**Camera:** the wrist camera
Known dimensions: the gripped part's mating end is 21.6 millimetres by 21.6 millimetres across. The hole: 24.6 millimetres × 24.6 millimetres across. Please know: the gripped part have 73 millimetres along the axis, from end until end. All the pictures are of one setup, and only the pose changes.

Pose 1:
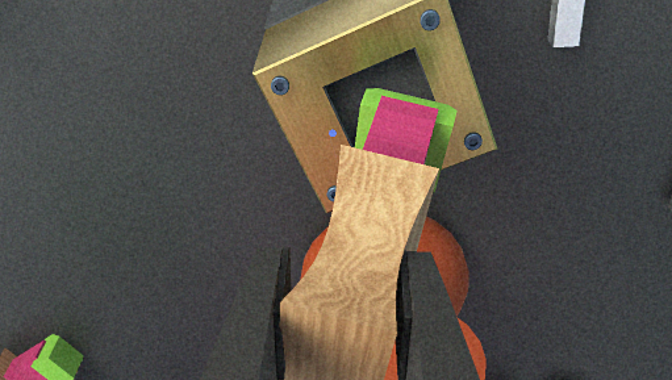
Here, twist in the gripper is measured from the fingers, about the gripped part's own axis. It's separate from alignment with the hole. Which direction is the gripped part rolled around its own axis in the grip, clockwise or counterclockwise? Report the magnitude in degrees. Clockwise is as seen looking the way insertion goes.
Clockwise, 4°
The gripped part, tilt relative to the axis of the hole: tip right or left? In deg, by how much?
Right, 16°
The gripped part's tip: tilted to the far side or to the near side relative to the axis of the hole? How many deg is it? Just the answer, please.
Near side, 14°
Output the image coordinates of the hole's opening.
(386, 111)
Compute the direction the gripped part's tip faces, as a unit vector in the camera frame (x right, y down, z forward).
[0.26, -0.78, 0.56]
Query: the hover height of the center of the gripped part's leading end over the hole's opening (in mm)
14.4 mm

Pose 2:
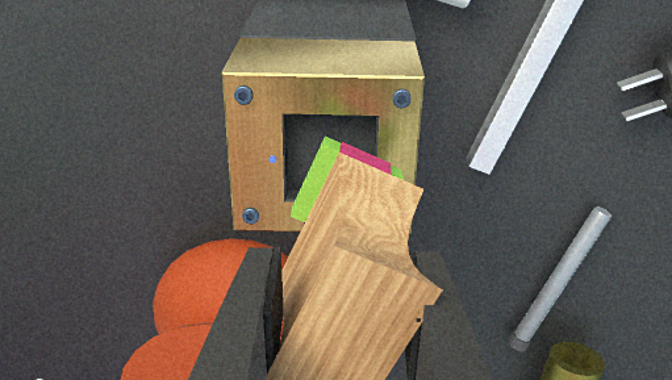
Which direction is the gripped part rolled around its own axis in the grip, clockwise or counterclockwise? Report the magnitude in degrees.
Clockwise, 24°
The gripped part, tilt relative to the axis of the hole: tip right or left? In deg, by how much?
0°
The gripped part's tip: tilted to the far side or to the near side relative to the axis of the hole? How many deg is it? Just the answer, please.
0°
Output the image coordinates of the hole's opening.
(330, 160)
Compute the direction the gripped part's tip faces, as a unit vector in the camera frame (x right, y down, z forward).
[0.02, -0.55, 0.83]
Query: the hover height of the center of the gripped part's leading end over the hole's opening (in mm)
8.3 mm

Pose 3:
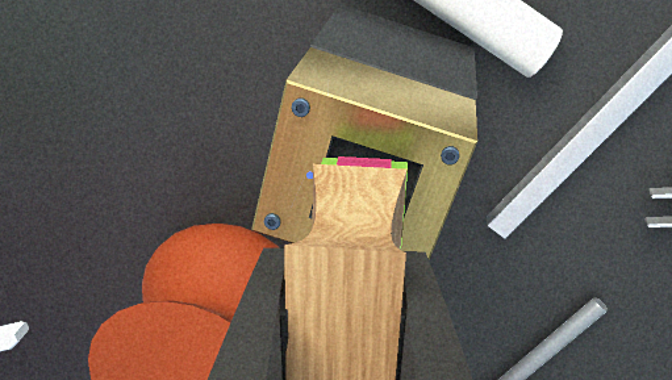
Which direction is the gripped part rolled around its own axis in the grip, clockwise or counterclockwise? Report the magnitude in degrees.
Clockwise, 1°
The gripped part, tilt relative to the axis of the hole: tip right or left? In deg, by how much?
Left, 3°
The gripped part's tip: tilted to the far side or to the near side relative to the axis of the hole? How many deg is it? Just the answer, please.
Far side, 3°
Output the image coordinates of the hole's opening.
(364, 192)
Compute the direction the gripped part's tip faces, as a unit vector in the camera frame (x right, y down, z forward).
[0.09, -0.50, 0.86]
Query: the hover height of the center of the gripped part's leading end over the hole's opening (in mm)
5.4 mm

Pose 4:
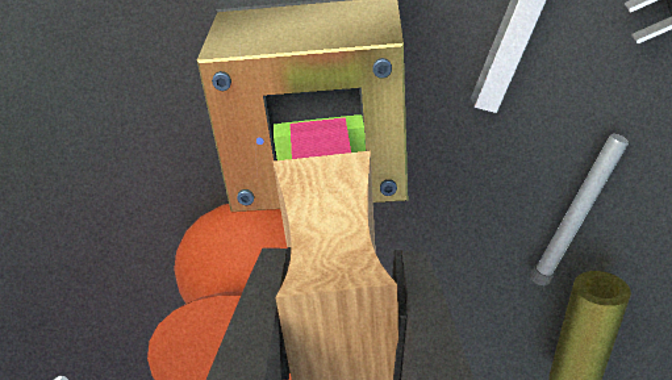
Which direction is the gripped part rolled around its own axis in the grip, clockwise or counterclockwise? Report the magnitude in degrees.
Counterclockwise, 5°
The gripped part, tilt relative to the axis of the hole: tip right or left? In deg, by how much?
Left, 6°
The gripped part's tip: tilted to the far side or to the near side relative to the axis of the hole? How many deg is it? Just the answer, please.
Near side, 3°
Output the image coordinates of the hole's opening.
(317, 136)
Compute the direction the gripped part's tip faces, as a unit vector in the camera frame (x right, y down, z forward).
[-0.07, -0.70, 0.71]
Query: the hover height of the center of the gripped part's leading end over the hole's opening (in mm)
10.0 mm
